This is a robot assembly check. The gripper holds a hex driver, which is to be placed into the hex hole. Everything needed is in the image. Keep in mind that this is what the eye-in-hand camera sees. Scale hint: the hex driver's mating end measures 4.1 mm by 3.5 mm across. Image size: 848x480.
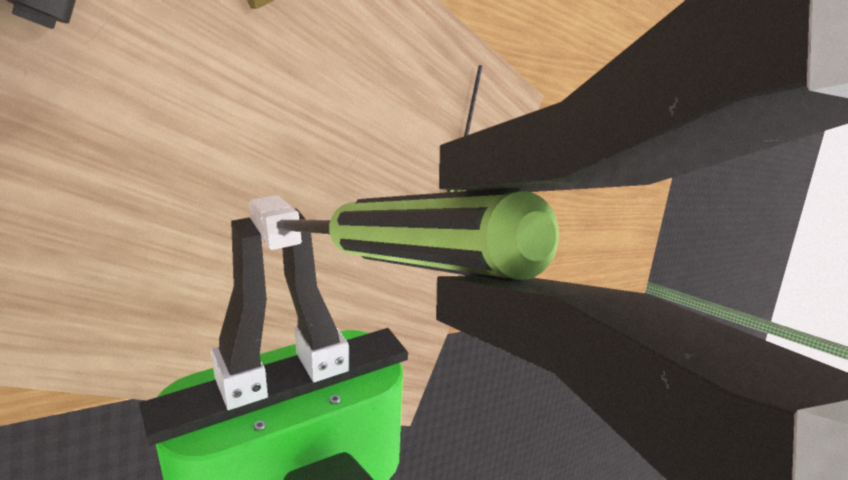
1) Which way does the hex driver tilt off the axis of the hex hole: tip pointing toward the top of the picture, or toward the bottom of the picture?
down
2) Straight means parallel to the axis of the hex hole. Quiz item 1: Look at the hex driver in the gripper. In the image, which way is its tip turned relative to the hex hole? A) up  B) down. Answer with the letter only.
B
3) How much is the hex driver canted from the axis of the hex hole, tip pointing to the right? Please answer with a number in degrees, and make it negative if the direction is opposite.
1
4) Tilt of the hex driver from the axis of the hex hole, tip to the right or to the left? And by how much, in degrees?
right, 1 degree
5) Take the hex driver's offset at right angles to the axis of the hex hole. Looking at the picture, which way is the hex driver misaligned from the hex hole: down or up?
Up
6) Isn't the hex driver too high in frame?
Yes
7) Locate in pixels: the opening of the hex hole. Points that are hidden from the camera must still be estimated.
[284, 230]
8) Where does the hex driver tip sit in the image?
[281, 225]
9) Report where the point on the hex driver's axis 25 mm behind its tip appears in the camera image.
[300, 225]
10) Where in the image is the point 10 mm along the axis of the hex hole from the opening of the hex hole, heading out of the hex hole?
[293, 239]
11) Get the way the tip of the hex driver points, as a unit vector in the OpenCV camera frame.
[-0.46, -0.03, 0.89]
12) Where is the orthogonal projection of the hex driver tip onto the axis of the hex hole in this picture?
[286, 232]
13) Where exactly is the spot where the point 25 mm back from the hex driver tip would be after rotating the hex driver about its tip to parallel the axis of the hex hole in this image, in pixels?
[304, 247]
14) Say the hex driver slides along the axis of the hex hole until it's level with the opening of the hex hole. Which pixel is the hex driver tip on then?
[279, 222]
